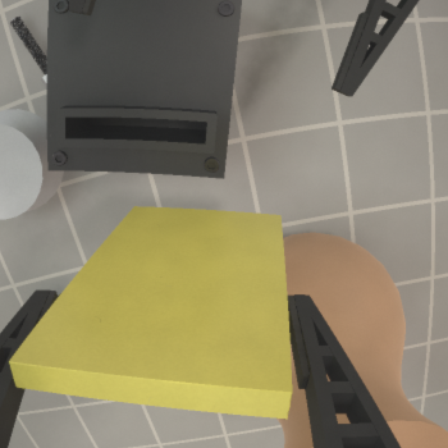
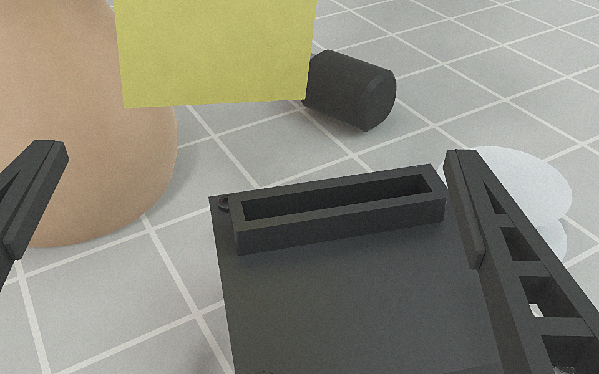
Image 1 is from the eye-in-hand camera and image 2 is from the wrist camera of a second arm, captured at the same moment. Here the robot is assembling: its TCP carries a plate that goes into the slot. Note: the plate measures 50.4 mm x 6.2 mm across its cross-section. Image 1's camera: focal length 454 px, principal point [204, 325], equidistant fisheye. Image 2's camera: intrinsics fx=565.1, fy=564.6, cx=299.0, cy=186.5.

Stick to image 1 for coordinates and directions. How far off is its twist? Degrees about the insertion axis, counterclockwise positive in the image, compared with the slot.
+3
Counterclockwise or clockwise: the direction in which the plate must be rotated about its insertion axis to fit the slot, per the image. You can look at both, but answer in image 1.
clockwise
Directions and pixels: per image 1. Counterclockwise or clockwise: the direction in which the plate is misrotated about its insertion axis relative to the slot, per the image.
counterclockwise
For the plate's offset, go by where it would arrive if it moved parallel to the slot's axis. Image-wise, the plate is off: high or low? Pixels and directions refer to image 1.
Low
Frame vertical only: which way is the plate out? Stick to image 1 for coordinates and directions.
Toward the bottom
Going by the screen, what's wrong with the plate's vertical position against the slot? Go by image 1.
It's low
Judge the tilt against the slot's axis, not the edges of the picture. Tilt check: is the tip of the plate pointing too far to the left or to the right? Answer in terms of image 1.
right
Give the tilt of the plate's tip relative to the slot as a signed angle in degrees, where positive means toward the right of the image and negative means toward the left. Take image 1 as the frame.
+7°
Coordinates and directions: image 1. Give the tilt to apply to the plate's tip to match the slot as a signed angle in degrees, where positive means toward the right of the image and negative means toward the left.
-7°
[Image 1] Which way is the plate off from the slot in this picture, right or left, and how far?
Right, 26.4 mm
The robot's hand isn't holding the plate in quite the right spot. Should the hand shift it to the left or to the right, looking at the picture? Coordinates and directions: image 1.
It should shift it to the left.
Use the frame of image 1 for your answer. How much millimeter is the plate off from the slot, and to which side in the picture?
26.4 mm to the right
